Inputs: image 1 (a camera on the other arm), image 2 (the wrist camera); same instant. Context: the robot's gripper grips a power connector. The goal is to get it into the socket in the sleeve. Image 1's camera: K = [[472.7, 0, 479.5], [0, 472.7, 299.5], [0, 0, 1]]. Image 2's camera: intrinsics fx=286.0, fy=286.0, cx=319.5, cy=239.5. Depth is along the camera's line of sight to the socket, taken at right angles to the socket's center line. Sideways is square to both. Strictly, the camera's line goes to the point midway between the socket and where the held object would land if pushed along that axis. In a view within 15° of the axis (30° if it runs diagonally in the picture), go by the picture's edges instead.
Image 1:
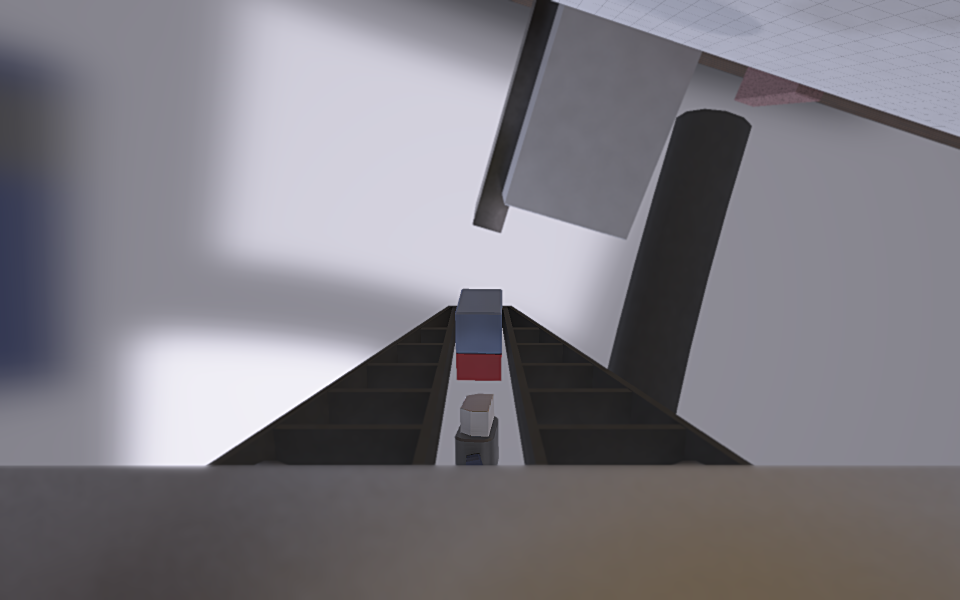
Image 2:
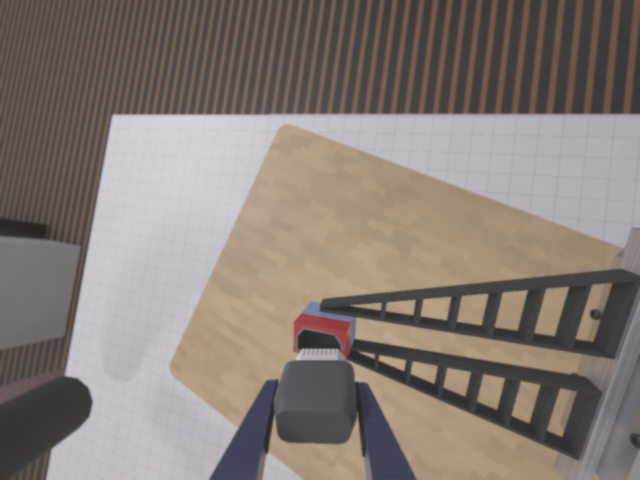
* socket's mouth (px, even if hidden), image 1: (480, 364)
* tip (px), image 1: (477, 401)
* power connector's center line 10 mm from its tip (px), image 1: (477, 429)
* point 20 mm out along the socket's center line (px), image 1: (481, 413)
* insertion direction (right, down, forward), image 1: [-0.01, -0.94, -0.34]
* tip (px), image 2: (320, 359)
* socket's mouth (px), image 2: (318, 343)
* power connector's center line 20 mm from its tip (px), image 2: (316, 400)
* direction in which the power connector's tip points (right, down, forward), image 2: [0.08, -0.23, 0.97]
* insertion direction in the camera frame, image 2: [0.31, -0.20, 0.93]
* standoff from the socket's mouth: 12.0 mm
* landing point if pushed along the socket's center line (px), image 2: (329, 343)
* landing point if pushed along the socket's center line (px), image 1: (476, 371)
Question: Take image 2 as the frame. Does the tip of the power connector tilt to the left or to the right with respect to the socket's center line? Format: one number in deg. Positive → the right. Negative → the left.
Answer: -13
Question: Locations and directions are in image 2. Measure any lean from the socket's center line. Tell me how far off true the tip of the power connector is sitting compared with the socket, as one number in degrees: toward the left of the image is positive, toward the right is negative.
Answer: 13°
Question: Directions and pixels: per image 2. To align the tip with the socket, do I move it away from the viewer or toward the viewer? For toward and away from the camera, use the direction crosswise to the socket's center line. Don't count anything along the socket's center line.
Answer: away
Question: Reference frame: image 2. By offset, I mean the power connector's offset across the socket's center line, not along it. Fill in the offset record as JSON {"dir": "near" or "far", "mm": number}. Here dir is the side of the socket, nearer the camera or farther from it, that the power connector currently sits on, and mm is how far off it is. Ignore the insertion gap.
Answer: {"dir": "near", "mm": 2.9}
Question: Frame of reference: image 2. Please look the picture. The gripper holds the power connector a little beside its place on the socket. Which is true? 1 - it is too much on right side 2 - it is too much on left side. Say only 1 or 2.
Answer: 1
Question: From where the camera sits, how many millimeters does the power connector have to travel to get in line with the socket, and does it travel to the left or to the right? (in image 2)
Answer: 4.1 mm, to the left
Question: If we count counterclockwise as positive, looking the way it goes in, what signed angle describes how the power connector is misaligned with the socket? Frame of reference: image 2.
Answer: 4°
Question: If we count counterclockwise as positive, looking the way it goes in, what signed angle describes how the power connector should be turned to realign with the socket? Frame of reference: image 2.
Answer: -4°
